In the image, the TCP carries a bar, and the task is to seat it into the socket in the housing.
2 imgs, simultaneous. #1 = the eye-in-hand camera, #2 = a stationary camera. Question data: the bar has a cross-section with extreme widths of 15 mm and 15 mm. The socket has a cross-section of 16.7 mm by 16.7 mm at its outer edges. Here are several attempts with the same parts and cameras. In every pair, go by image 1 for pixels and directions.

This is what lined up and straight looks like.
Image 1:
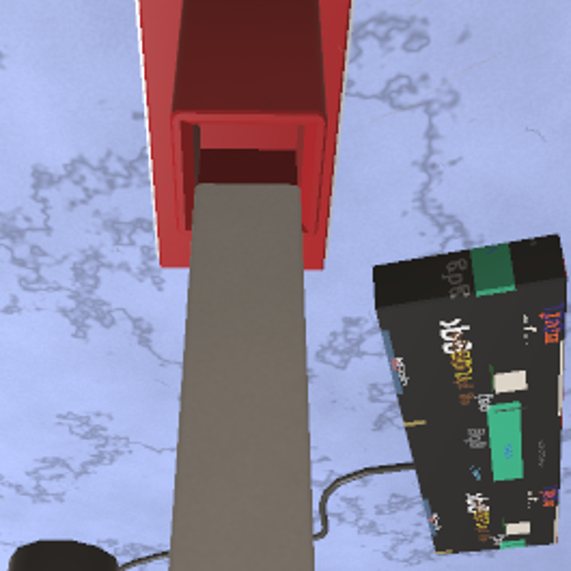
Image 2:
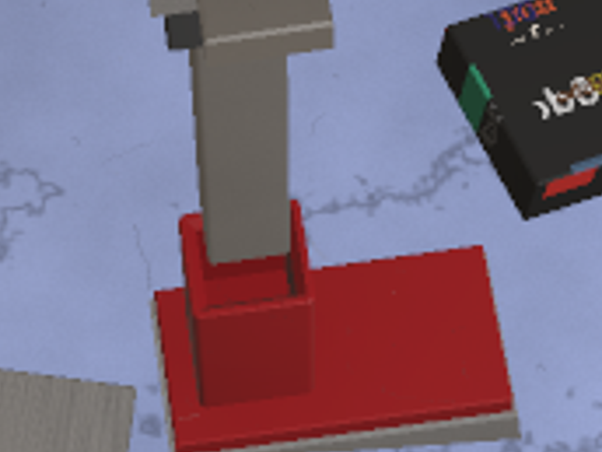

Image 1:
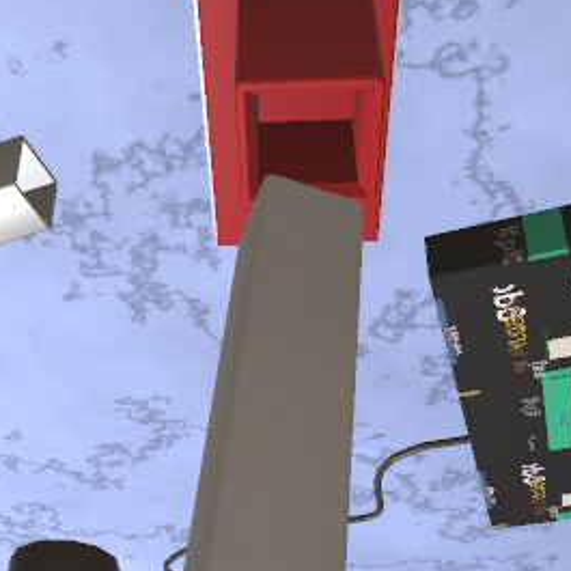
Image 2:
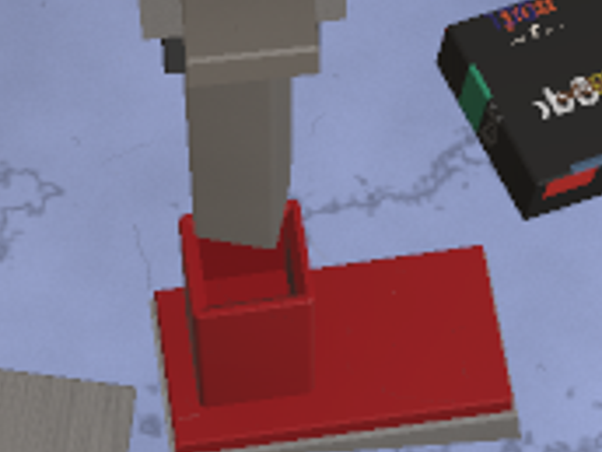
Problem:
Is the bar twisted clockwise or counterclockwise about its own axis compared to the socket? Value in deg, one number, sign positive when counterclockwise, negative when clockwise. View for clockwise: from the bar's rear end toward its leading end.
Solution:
-19
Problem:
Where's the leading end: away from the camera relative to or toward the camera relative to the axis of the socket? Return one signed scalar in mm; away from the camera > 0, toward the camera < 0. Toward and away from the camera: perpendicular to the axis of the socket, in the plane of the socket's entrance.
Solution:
-0.5
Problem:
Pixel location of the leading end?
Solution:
(299, 228)

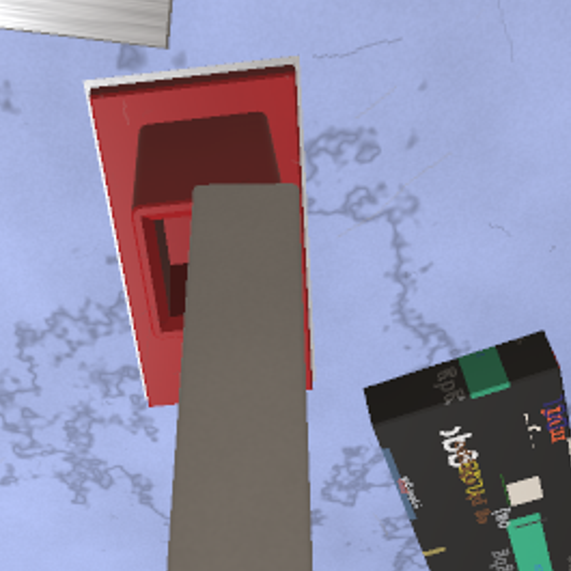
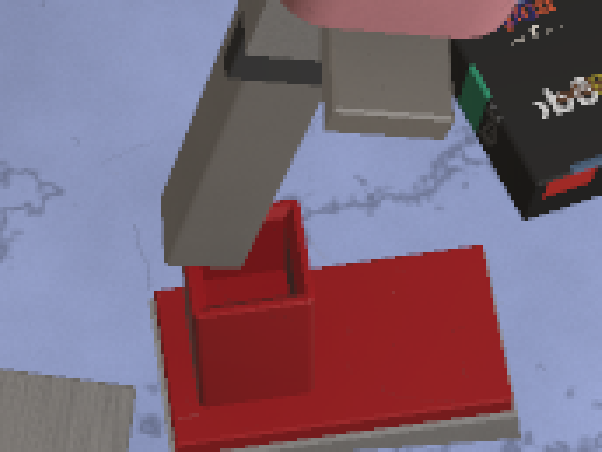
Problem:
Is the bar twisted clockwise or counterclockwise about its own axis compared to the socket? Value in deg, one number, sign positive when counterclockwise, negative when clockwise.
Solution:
-3
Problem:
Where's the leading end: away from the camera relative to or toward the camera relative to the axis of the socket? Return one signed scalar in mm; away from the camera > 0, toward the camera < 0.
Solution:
-7.5
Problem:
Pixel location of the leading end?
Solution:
(247, 227)

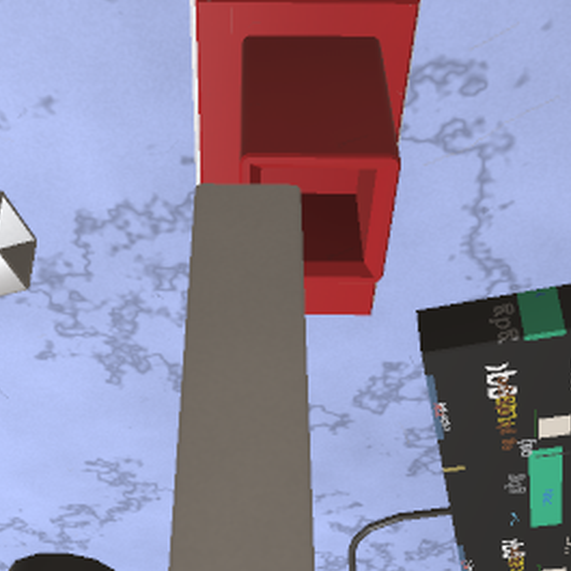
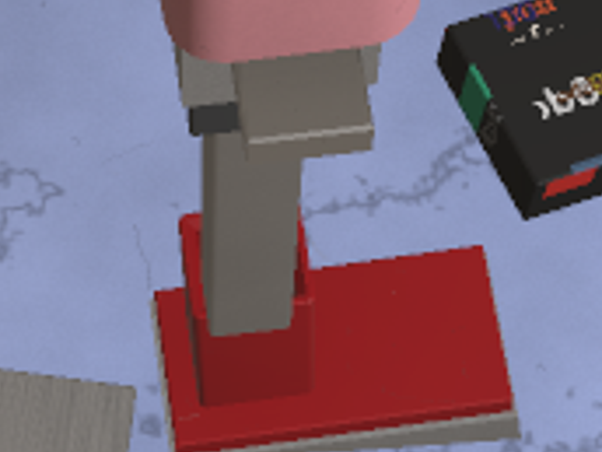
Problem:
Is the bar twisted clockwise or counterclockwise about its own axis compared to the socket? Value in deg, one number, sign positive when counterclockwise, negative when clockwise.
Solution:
0
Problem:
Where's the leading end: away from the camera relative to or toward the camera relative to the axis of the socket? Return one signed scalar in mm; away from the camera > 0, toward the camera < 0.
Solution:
-2.1
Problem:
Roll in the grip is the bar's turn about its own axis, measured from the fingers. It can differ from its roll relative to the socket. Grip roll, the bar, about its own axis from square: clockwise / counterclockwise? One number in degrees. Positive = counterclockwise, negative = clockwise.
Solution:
0
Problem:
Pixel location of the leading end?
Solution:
(247, 227)
